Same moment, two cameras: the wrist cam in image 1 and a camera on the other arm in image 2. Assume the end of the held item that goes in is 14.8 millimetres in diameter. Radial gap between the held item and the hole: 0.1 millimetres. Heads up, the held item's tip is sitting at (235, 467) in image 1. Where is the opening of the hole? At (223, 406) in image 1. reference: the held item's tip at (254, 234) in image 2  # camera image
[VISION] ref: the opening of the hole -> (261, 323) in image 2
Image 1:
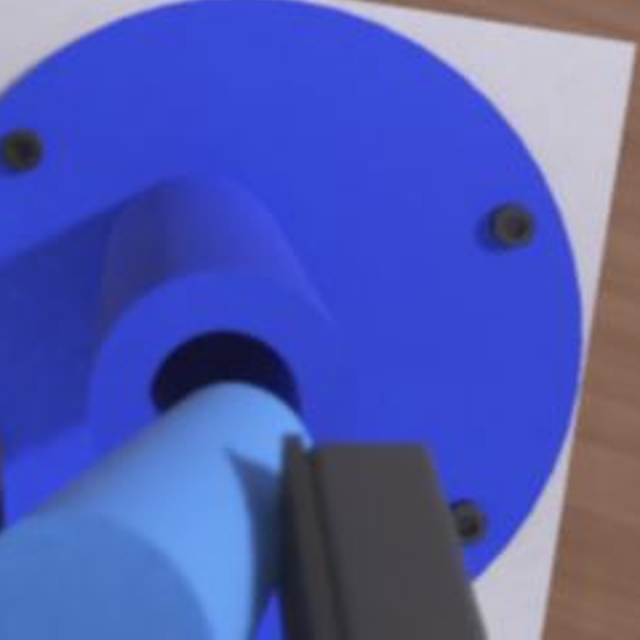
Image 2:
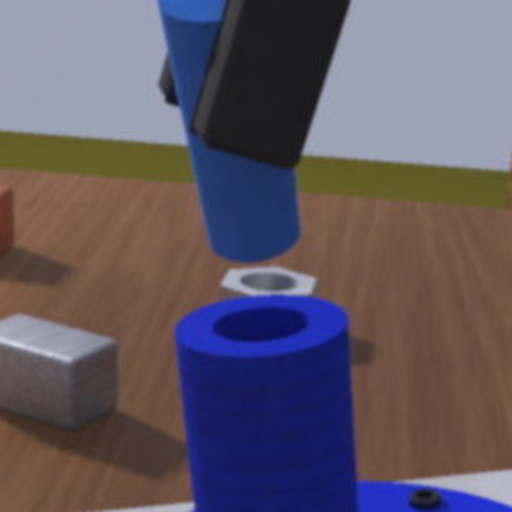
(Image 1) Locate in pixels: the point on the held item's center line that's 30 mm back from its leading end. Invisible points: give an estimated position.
(127, 602)
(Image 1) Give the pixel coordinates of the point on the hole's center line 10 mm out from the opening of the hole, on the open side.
(231, 447)
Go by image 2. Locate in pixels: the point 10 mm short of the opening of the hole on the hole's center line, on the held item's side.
(255, 261)
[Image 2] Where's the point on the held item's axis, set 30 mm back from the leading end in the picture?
(226, 51)
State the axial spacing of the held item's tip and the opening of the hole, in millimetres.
14.1 mm
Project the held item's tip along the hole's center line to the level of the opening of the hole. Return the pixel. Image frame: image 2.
(261, 323)
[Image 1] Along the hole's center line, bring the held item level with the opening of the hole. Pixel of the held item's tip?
(224, 407)
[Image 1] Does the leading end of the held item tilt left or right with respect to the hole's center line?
Right
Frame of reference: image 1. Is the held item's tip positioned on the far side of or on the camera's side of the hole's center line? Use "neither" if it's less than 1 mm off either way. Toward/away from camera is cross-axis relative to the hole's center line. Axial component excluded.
neither
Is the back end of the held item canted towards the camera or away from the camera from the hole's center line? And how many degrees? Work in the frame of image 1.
Towards, 10 degrees
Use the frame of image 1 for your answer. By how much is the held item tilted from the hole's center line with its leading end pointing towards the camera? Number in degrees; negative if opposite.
-10
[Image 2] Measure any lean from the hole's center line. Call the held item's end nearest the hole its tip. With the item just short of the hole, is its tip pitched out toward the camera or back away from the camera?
Back away from the camera
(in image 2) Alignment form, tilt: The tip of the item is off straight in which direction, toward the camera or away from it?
The tip is off straight by 18° away from the camera.
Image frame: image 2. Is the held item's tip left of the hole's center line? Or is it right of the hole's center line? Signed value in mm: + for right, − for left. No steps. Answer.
0.1
